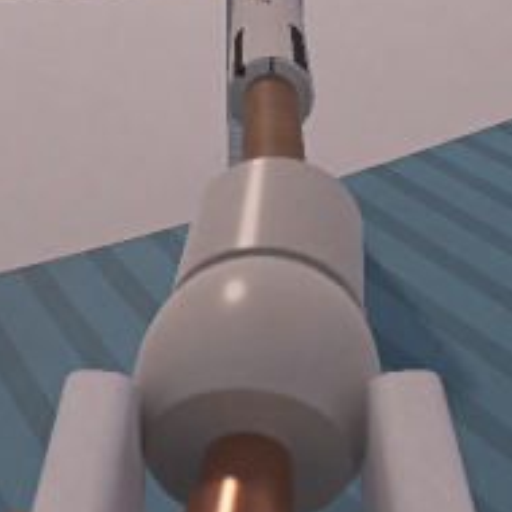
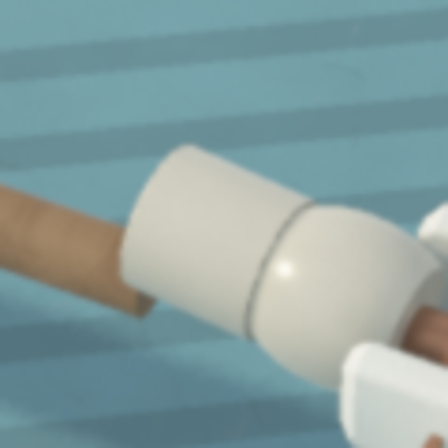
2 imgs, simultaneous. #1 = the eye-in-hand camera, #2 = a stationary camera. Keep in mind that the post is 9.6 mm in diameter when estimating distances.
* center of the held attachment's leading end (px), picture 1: (277, 229)
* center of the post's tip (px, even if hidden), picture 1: (280, 322)
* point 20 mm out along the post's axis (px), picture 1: (285, 444)
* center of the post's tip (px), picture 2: (153, 280)
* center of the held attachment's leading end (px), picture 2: (158, 214)
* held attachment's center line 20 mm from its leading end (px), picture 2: (310, 284)
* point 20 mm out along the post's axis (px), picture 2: (308, 334)
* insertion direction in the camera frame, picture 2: [-0.92, -0.29, 0.25]
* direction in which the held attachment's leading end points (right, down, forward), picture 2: [-0.89, -0.37, 0.28]
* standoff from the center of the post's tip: 1 mm
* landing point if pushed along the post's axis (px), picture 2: (148, 211)
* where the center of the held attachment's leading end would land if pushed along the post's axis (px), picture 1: (277, 223)

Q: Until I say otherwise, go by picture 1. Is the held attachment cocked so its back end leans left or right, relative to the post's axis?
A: left

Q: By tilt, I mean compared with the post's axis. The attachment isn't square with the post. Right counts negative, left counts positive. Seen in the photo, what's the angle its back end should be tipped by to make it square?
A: -5°

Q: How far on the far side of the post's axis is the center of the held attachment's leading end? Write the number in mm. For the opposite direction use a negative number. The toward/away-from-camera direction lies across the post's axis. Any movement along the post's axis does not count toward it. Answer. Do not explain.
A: -13

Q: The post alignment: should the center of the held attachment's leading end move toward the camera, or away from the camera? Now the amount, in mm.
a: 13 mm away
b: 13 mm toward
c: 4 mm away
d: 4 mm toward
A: a

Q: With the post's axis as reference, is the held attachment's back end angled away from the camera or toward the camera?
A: away

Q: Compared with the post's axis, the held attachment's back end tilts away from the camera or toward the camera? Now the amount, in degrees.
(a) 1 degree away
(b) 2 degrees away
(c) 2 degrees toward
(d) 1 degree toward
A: b
